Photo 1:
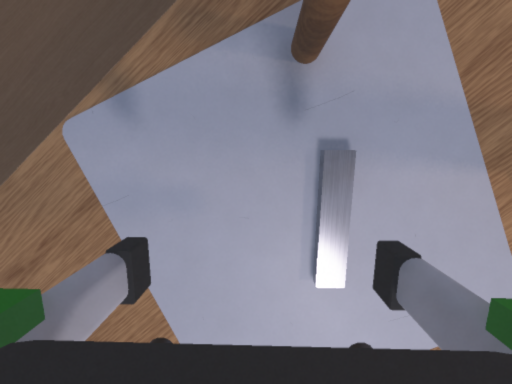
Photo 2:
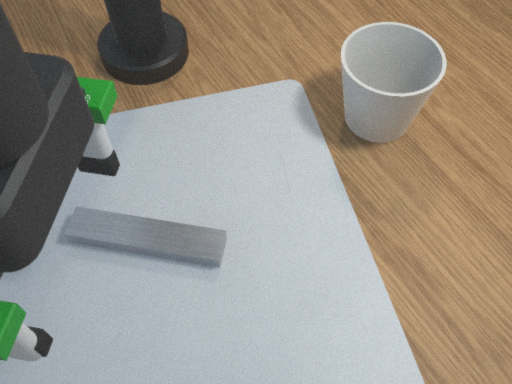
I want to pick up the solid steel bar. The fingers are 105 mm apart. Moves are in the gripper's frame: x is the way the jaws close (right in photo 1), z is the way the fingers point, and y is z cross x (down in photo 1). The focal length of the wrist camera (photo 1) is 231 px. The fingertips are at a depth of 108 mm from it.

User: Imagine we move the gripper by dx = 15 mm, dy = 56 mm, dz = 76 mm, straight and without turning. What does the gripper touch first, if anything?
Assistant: Nothing

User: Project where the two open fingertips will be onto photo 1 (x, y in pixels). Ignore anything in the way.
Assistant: (215, 282) and (342, 284)

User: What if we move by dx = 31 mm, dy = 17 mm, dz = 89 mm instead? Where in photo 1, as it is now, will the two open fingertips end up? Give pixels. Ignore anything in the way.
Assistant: (236, 232) and (359, 234)

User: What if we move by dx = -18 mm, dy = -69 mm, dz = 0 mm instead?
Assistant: (97, 110) and (345, 110)

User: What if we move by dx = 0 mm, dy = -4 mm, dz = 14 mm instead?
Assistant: (162, 242) and (361, 245)
